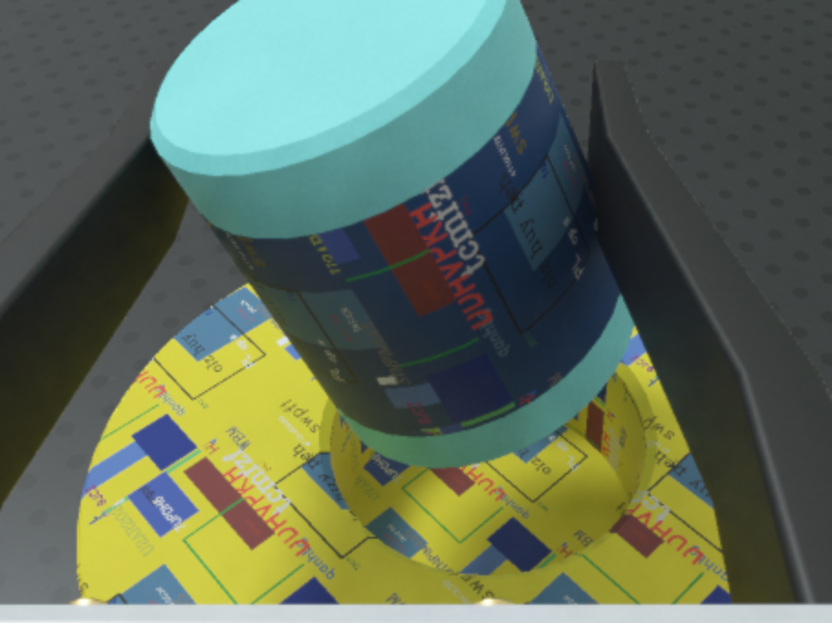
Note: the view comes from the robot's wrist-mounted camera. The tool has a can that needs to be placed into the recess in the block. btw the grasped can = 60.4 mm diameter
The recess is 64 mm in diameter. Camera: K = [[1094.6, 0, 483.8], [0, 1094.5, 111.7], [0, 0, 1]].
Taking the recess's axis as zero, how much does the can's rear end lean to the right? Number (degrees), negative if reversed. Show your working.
Lower end at [486, 335]
50 mm back along its center line: [378, 138]
If it were straight, that would be at [486, 119]
The difference has a component of 108.1 px to the left
At about 6.08 px/mm, that's 108.1 / 6.08 = 17.8 mm
Its rear end leans asin(17.8 / 50) = 21° that way, so its lower end points to the right
So: -21

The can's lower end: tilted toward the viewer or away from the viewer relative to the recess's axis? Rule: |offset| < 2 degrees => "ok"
ok

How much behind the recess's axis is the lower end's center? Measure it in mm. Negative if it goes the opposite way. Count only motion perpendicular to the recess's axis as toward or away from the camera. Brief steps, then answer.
Lower end at [486, 335], recess at [488, 425]
Gap along the axis ≈ 25.0 mm
Pushed straight in, it lands at [486, 422]
Its miss has a component of 2.3 px away from the viewer
Scale that way ≈ 3.95 px/mm
Offset = 2.3 / 3.95 = 0.6 mm
So: 0.6
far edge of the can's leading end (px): [485, 236]
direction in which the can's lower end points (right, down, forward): [0.36, 0.76, 0.54]
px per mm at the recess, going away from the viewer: 4.0
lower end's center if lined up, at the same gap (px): [488, 337]
